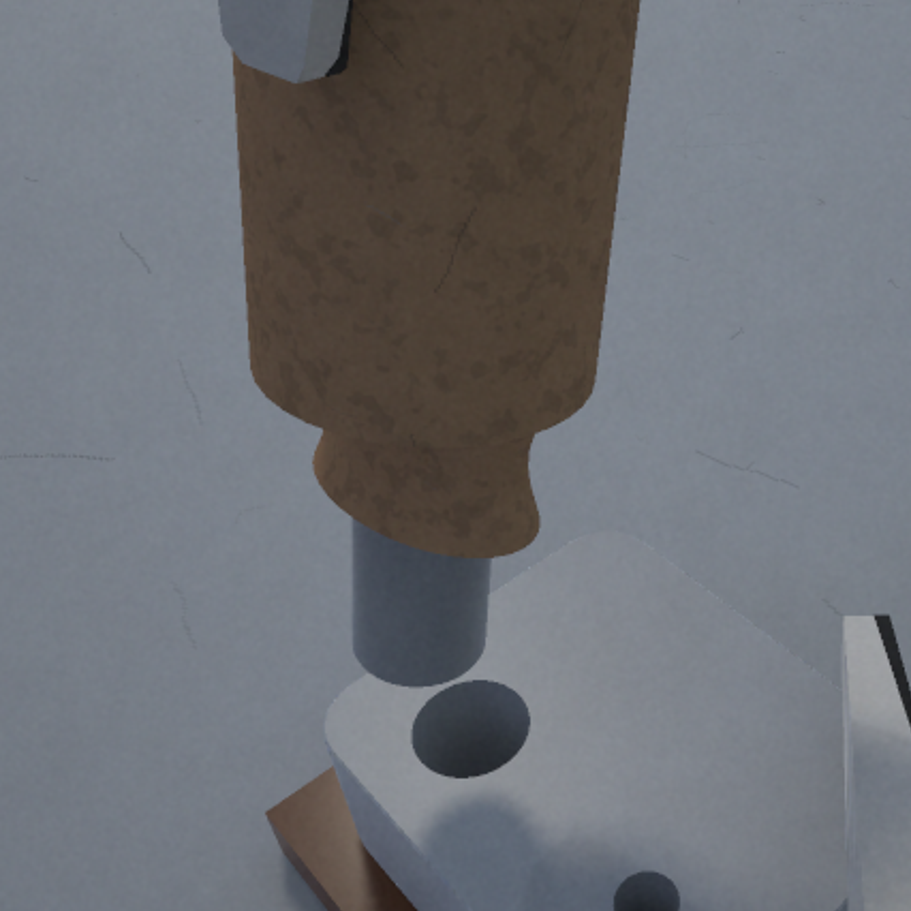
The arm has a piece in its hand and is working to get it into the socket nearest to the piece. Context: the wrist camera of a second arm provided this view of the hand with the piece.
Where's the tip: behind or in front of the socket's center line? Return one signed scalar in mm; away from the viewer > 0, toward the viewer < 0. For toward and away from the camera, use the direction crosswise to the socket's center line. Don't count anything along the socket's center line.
-3

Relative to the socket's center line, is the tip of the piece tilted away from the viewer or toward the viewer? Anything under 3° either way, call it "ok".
Toward

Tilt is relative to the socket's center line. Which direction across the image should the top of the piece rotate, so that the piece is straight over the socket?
Left

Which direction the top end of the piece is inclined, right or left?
It is inclined to the right.
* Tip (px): (419, 644)
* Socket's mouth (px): (471, 727)
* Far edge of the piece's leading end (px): (410, 606)
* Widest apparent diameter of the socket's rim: 121 px
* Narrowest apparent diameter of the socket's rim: 94 px
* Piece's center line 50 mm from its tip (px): (434, 196)
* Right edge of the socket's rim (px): (528, 710)
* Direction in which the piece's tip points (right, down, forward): [-0.15, 0.85, 0.50]
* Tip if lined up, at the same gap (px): (447, 617)
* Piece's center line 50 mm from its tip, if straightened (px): (317, 233)
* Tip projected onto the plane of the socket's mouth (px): (446, 753)
